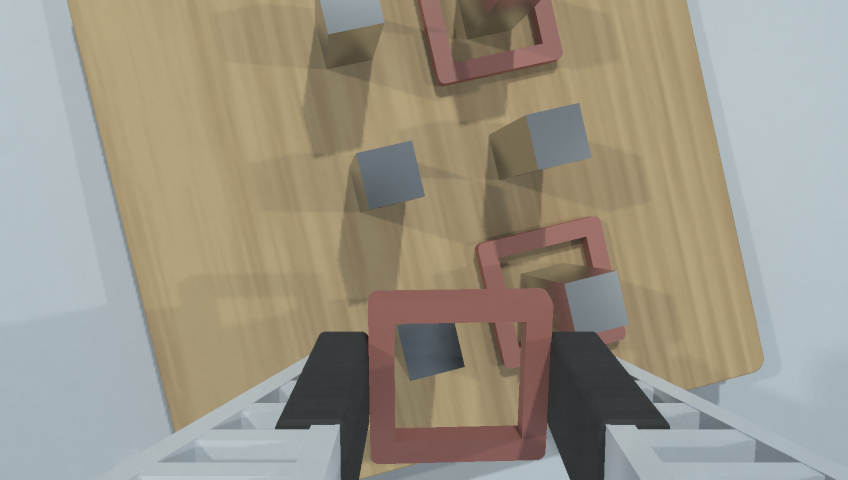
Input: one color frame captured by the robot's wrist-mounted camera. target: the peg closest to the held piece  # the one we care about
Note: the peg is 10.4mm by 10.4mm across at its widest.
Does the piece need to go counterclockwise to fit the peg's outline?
Yes
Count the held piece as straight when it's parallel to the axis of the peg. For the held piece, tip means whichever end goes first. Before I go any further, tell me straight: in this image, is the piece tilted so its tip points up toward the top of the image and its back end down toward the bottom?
Yes
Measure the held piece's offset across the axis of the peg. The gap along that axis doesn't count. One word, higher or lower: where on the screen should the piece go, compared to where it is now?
higher
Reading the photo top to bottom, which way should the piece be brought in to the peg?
Toward the top
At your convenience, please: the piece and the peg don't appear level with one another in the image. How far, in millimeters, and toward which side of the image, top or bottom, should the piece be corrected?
Toward the top, 1.5 mm
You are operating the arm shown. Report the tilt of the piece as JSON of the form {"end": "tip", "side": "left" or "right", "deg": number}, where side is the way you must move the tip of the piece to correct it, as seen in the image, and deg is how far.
{"end": "tip", "side": "left", "deg": 4}
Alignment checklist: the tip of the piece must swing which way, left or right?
left
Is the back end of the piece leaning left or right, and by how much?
Left, 4°
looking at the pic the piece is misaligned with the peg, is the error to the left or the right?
to the right
